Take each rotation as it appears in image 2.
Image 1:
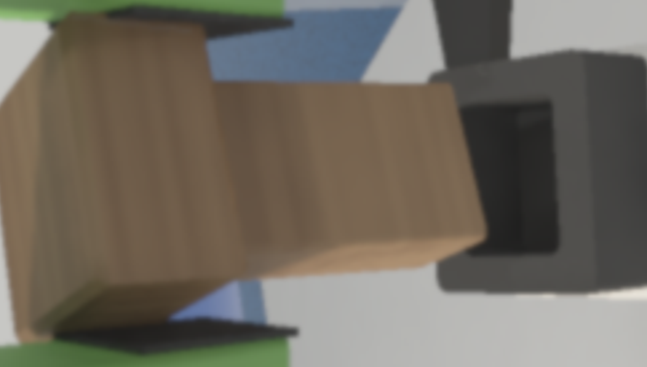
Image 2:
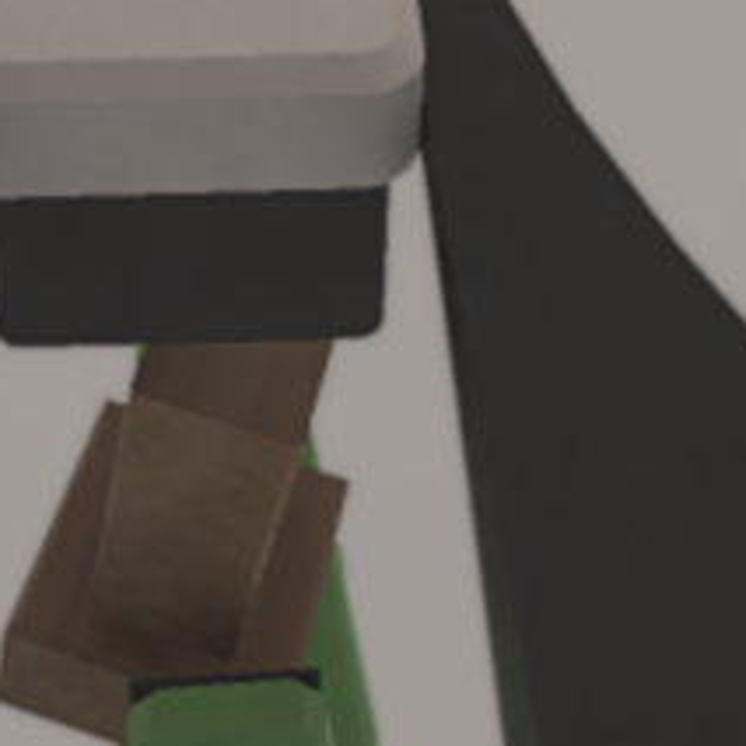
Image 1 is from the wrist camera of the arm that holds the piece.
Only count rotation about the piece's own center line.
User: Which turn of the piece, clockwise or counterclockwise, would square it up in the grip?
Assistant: counterclockwise

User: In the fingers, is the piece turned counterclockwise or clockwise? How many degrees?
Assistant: 18° clockwise
